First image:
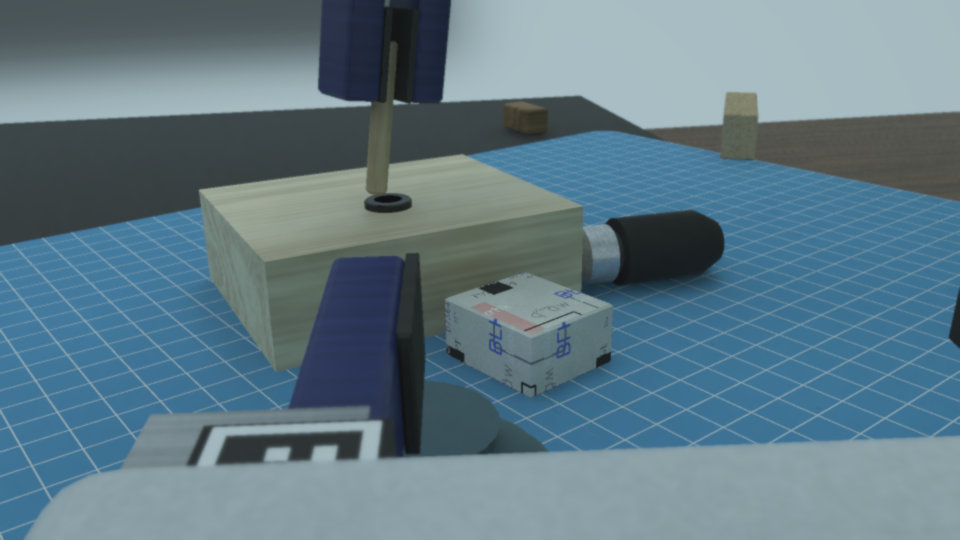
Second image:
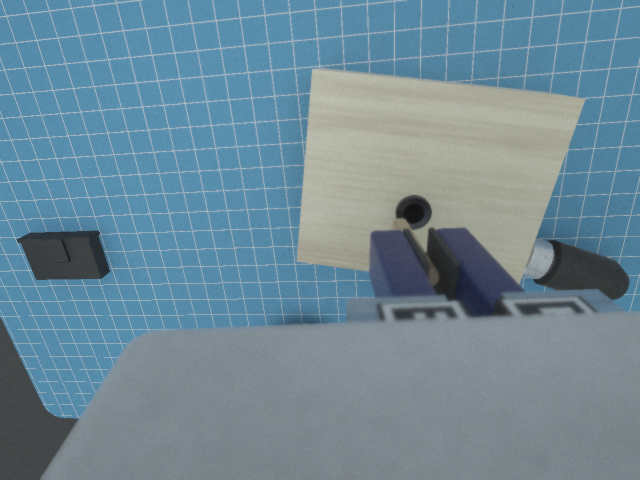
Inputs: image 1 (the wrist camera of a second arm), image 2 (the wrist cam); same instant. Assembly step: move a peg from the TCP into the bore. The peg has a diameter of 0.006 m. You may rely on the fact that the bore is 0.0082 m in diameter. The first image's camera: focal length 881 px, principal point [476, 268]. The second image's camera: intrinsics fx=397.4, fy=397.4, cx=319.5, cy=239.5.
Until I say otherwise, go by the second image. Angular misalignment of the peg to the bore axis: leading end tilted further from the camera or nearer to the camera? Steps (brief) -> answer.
If it were straight, the peg would be seen about 22° from end-on
It's seen about 25° from end-on
Its tail end leans 25 - 22 = 3° further from the camera, so its leading end points nearer to the camera
Answer: Nearer
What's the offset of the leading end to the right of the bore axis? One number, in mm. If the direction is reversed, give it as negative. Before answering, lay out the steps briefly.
Leading end at [399, 224], bore at [413, 213]
Gap along the axis ≈ 3.4 mm
Pushed straight in, it lands at [398, 221]
Its miss has a component of 16.3 px to the left
Scale that way ≈ 2.66 px/mm
Offset = 16.3 / 2.66 = 6.1 mm
Answer: -6.1
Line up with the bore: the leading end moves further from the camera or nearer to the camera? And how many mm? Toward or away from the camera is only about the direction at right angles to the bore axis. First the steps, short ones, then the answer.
The second image: leading end at [399, 224], bore at [413, 213]
The first image: leading end at [376, 193], bore at [387, 199]
Let g be the gap along the axis, d the offset away from the second image's camera, and s the offset to the right in the second image
s ≈ -6.1 mm
In the second image it looks 2.4 mm out along the axis: 0.36 g + 0.93 d + 0.05 s = 2.4
In the first image it looks 1.8 mm out along the axis: 0.96 g - 0.19 d + 0.19 s = 1.8
Solving: g = 3.4 mm, d = 1.6 mm
Answer: 1.6 mm nearer
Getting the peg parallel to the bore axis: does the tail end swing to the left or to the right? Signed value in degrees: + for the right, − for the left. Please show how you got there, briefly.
Leading end at [399, 224]
30 mm back along its center line: [419, 261]
If it were straight, that would be at [406, 260]
The difference has a component of 12.6 px to the right
At about 3.28 px/mm, that's 12.6 / 3.28 = 3.8 mm
Its tail end leans asin(3.8 / 30) = 7° that way, so its leading end points to the left
Answer: -7
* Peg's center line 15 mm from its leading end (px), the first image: [379, 139]
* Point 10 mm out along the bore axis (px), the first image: [386, 164]
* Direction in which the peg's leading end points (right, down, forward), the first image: [-0.10, 0.96, 0.28]
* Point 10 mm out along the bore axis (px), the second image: [416, 223]
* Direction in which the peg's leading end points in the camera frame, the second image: [-0.03, -0.41, 0.91]
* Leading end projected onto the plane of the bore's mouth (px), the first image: [376, 204]
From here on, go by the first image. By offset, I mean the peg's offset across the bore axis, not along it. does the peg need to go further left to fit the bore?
no
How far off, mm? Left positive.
3.2 mm
